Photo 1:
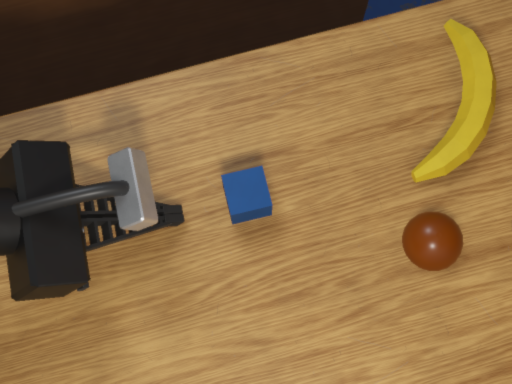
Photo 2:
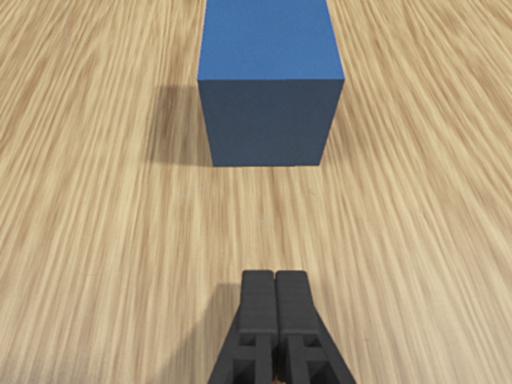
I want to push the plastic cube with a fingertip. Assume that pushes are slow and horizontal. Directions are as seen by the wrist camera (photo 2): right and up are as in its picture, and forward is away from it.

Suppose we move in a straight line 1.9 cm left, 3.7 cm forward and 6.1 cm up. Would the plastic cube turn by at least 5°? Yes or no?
Yes

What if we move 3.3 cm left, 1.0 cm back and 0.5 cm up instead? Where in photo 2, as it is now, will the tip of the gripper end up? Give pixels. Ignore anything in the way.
(151, 288)
